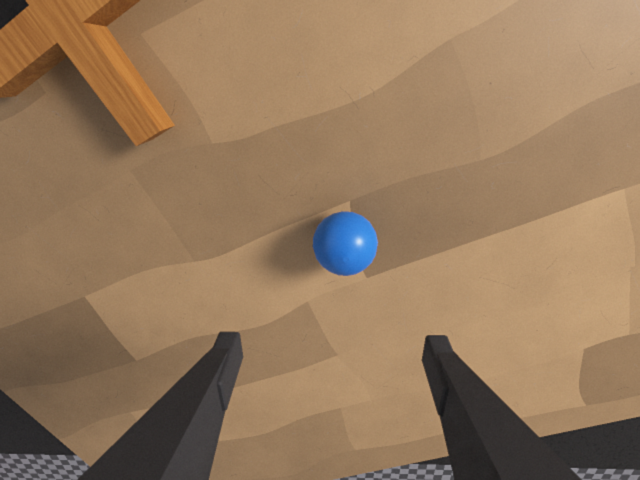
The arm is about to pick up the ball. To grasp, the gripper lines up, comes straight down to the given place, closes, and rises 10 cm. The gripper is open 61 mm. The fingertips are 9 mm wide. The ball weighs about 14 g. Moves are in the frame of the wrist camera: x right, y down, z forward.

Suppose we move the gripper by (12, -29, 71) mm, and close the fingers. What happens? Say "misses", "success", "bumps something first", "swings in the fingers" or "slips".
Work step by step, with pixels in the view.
Open fingertips: (292, 251) and (405, 252)
Their height above the table: 21 mm
Way in: clear.
The fingers overlap it by 14 mm from their tips.
Width at the pads: 33 mm
Once gripped, the pads press on it about 10° from head-on.
Weight: about 14 g
Center of mass: (344, 243), 4 mm horizontally from the middle of where it's gripped
The pads can hold that.
Answer: success
